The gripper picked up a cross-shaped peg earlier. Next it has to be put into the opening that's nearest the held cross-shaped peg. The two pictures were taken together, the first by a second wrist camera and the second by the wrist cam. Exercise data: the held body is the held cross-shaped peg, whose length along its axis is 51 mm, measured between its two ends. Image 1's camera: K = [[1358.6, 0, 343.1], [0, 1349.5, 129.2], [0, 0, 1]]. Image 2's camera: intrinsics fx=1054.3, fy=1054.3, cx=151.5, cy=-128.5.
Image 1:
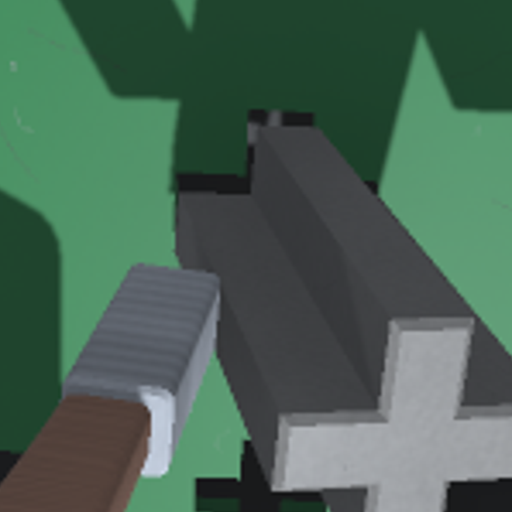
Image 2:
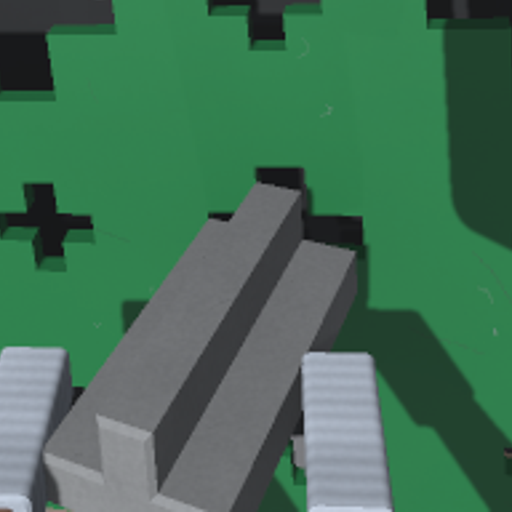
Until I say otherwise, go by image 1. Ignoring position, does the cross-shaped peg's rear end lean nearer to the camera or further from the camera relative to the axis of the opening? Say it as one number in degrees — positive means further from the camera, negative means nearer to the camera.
1
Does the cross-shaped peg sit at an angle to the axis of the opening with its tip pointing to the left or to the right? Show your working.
Tip at [276, 220]
50 mm back along its center line: [412, 444]
If it were straight, that would be at [269, 445]
The difference has a component of 144.6 px to the right
At about 12.07 px/mm, that's 144.6 / 12.07 = 12.0 mm
Its rear end leans asin(12.0 / 50) = 14° that way, so its tip points to the left
So: Left
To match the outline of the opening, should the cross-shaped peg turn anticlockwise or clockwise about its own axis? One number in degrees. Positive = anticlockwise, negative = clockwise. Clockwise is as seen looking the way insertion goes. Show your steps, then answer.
Across its tip, its midline runs from [181, 220] to [366, 220]
Matched to the opening, that would run from [181, 224] to [367, 216]
So it's rolled about 3° clockwise
So: 3
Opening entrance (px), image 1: [276, 207]
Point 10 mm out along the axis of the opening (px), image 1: [275, 239]
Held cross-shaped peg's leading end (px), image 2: [282, 251]
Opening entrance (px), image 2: [285, 235]
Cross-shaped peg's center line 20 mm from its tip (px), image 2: [233, 335]
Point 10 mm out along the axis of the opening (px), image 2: [278, 275]
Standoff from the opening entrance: 4.2 mm
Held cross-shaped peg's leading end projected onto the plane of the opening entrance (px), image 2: [285, 235]
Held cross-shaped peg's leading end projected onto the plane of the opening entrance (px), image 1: [276, 207]
